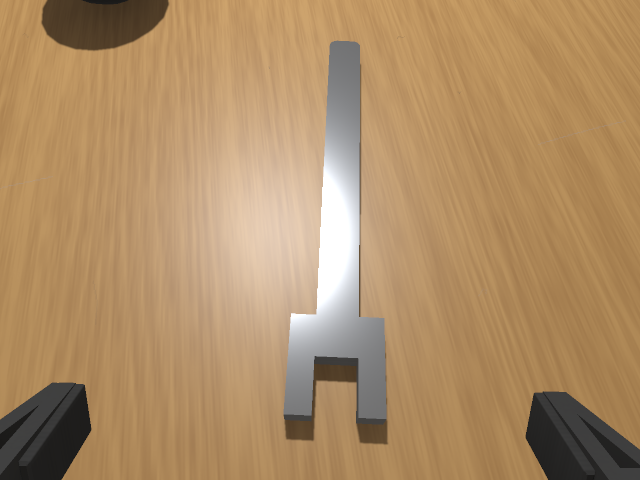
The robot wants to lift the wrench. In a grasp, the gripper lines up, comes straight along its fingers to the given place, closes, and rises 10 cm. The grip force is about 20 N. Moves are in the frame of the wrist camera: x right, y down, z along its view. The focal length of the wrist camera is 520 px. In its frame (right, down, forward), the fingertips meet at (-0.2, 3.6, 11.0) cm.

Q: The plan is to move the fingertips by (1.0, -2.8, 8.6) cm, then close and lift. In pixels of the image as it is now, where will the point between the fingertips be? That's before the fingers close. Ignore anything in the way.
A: (340, 262)

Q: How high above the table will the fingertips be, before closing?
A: 0.9 cm

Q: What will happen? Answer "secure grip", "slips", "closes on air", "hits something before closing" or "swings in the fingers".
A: secure grip

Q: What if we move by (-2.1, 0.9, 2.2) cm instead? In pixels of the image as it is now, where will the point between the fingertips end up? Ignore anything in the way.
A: (229, 418)

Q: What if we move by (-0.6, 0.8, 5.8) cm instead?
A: (295, 375)

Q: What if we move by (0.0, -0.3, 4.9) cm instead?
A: (313, 347)
